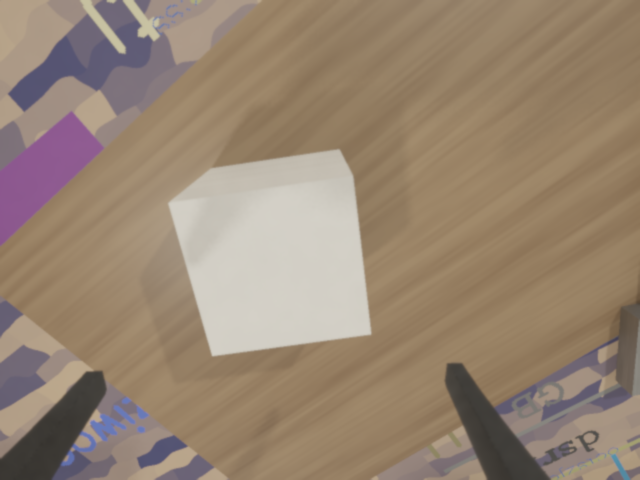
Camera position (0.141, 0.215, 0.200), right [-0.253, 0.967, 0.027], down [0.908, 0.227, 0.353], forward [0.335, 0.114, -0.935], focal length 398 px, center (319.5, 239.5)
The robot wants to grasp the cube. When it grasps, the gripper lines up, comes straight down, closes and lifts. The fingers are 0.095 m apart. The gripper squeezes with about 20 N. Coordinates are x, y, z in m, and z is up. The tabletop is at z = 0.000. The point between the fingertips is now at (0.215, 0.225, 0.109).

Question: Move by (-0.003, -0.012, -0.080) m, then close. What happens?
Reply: It's held firmly, and lifts cleanly.

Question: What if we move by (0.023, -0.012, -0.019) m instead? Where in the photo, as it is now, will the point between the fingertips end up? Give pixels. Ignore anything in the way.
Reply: (232, 383)

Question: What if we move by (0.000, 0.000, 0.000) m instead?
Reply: (276, 376)

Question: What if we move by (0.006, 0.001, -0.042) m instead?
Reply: (284, 314)

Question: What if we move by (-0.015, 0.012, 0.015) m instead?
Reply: (337, 377)
